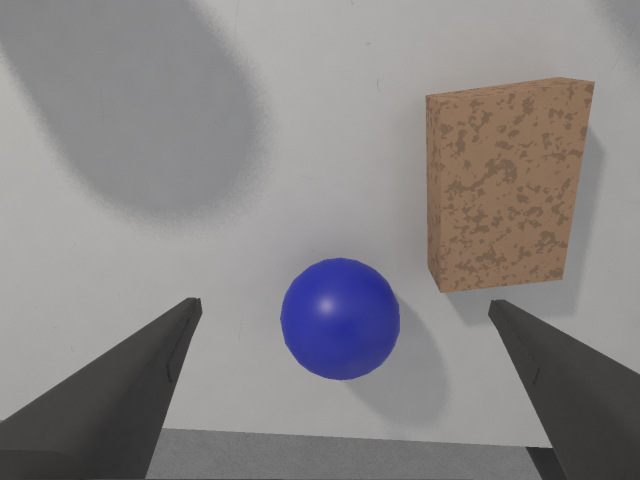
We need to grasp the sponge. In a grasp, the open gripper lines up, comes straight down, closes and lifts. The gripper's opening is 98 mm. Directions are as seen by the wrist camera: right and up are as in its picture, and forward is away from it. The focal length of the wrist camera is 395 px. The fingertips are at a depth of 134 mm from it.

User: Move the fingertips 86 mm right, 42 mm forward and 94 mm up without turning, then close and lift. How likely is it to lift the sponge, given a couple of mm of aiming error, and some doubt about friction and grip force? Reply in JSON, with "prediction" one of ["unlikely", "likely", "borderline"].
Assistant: {"prediction": "unlikely"}

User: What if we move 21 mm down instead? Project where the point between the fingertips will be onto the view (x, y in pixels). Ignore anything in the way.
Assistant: (345, 368)

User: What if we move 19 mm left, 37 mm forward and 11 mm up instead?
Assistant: (296, 265)
